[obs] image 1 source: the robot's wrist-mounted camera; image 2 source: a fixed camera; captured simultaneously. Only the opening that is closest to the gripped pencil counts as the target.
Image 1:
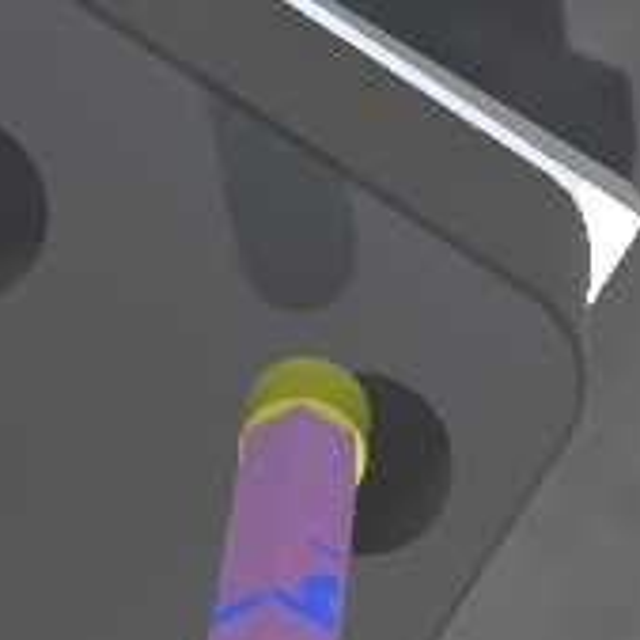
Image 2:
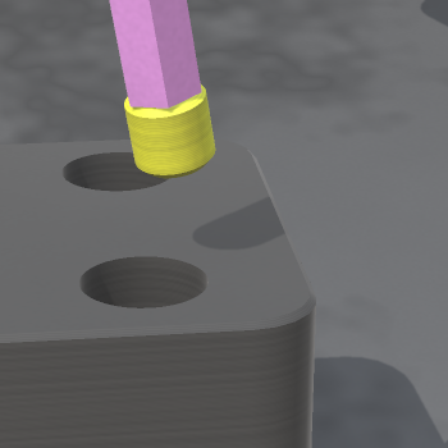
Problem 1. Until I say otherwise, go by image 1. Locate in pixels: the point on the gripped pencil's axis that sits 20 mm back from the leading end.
[291, 526]
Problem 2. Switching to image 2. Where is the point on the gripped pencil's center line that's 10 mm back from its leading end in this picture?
[162, 85]
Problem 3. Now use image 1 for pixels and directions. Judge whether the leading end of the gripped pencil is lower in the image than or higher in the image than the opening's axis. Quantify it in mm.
8 mm higher
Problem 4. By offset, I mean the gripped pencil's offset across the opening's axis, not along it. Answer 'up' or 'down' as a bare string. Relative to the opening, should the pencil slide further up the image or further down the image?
down
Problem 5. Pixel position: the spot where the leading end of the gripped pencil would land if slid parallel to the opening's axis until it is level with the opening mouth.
[320, 373]
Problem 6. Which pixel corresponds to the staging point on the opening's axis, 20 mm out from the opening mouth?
[342, 529]
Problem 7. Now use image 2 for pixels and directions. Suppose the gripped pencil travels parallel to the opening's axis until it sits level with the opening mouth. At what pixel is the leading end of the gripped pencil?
[177, 258]
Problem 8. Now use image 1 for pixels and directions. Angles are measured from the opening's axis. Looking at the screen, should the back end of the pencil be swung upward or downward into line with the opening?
upward
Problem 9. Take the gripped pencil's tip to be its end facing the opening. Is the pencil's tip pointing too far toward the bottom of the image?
No
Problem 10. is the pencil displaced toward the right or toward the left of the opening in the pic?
toward the left
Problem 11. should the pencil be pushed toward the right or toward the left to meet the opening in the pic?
toward the right
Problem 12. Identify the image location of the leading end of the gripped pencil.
[308, 408]
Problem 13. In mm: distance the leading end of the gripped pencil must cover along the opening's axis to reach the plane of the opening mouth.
12 mm
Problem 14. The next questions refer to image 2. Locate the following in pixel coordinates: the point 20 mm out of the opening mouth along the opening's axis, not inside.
[141, 117]
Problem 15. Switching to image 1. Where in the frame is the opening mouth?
[360, 465]
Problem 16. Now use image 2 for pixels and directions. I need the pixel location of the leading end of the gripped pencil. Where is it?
[176, 162]
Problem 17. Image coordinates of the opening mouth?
[143, 281]
